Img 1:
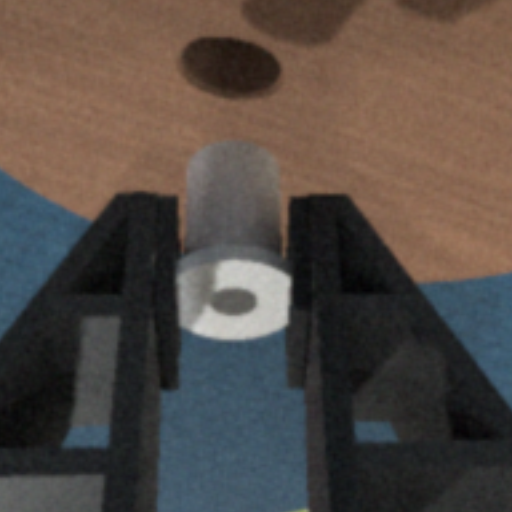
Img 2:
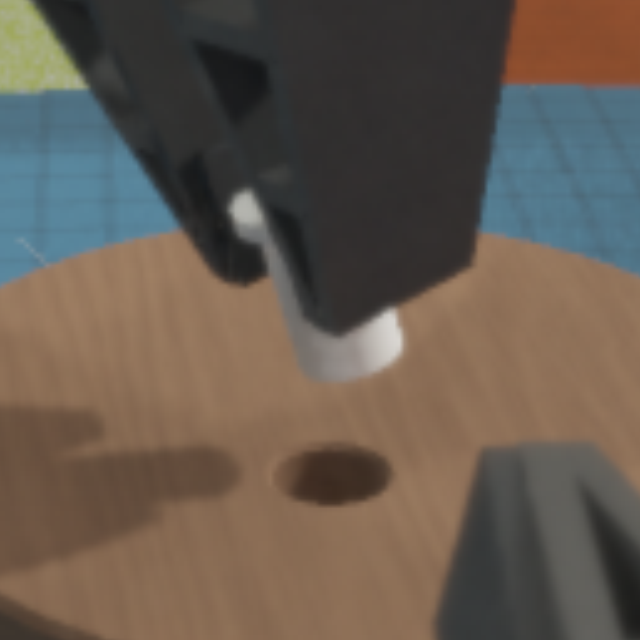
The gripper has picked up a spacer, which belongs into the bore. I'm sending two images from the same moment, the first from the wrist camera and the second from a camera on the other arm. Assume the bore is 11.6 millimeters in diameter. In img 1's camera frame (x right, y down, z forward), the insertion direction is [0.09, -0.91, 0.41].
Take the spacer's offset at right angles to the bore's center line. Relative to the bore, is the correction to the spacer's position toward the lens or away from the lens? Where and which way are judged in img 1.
Toward the lens
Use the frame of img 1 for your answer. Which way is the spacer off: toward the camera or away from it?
Away from the camera, 3.2 mm.
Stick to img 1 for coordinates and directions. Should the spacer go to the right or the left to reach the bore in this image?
The left
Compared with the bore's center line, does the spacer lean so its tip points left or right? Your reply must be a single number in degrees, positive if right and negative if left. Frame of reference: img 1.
-7
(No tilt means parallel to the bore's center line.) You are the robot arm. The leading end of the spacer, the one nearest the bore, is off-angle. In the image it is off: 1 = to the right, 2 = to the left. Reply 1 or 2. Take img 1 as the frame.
2
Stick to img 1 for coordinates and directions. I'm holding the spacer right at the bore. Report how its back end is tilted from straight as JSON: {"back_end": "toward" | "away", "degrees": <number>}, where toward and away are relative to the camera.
{"back_end": "toward", "degrees": 15}
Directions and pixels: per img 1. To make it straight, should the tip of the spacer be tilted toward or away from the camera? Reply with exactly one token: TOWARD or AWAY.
TOWARD
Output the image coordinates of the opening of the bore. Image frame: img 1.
(230, 69)
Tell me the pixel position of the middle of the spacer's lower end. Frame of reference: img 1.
(233, 172)
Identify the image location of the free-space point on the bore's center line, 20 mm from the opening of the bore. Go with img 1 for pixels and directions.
(204, 221)
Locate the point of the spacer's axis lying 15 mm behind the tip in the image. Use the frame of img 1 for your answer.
(233, 276)
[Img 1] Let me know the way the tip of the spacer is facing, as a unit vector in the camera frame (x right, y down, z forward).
[-0.07, -0.79, 0.61]
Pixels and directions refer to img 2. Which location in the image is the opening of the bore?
(329, 472)
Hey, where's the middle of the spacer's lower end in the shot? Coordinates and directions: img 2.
(350, 354)
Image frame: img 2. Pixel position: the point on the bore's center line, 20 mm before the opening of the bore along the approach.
(334, 293)
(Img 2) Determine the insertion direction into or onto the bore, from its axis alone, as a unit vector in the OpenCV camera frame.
[-0.01, 0.84, 0.54]
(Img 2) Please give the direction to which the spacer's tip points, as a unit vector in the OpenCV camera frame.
[0.27, 0.81, 0.52]
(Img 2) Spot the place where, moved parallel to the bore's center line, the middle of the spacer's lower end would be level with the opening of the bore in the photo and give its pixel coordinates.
(347, 455)
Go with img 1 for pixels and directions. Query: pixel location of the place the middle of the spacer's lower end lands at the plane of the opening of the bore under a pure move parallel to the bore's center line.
(247, 87)
